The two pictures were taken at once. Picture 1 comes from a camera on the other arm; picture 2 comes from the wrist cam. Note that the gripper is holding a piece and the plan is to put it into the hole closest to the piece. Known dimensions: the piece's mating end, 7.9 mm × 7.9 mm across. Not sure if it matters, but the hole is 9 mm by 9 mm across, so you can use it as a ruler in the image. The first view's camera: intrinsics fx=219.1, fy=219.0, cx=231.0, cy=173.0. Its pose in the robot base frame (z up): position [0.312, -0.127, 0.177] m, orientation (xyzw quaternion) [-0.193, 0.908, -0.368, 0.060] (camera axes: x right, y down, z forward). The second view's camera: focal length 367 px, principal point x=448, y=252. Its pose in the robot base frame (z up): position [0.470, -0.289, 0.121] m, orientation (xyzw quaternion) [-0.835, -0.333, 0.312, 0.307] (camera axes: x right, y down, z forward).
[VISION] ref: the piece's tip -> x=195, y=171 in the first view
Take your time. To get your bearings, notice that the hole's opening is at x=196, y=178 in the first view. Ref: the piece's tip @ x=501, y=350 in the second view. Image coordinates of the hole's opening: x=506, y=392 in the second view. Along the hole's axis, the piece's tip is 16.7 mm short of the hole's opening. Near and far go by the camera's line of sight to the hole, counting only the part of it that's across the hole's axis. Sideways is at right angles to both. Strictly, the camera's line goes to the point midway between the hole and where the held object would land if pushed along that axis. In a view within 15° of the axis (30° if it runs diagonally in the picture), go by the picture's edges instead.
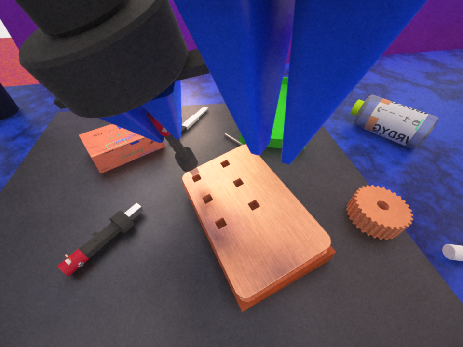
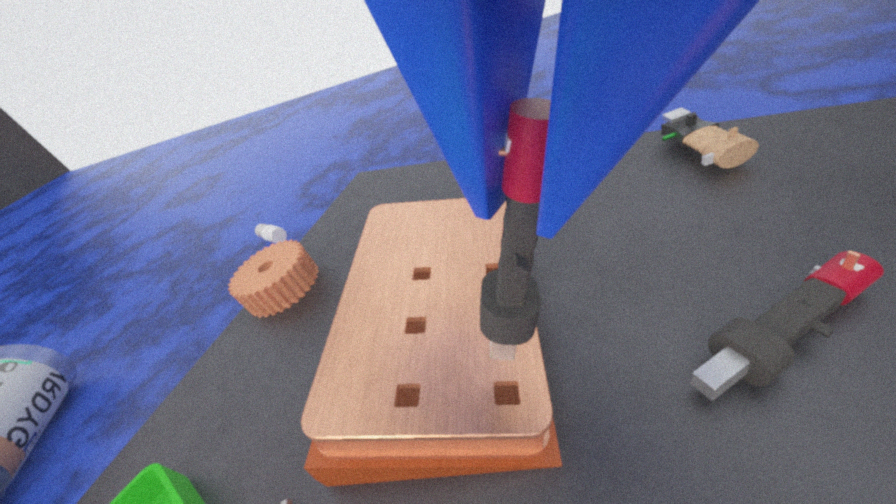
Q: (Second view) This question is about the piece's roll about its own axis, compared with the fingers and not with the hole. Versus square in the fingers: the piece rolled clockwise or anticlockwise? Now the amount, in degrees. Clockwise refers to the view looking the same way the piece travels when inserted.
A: anticlockwise, 25°
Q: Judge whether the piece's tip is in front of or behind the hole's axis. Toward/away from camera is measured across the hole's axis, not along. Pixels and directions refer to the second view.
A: behind
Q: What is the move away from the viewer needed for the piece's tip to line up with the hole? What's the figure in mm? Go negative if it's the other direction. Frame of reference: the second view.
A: -6.0
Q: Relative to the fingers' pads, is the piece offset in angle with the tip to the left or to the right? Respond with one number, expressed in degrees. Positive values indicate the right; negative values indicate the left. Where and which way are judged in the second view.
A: 0
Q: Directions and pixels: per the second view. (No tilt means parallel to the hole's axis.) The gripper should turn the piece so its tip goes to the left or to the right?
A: So the tip goes to the right.
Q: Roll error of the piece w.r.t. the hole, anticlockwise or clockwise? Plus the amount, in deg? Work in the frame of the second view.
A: clockwise, 2°
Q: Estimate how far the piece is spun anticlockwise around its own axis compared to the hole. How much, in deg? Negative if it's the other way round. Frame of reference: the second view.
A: -2
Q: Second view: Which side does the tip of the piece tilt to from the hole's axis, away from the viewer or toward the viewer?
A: toward
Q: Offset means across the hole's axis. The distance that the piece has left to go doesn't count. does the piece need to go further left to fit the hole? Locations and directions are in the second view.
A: no
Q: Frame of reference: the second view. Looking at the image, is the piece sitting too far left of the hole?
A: Yes
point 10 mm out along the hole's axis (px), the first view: x=193, y=172
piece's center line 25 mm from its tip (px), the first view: x=185, y=157
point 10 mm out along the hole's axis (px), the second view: x=506, y=377
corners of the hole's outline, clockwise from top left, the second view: x=493, y=381, x=518, y=380, x=521, y=404, x=494, y=405
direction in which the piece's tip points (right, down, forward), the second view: [0.00, 0.78, 0.63]
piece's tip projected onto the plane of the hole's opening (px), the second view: x=502, y=376
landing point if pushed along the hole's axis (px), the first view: x=199, y=181
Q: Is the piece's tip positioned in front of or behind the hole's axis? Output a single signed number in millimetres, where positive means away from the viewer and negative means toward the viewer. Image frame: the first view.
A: -6.1
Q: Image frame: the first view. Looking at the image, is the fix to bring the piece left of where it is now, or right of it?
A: The fix is to bring it left.
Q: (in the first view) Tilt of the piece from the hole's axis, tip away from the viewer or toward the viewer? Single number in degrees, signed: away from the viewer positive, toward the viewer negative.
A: 3
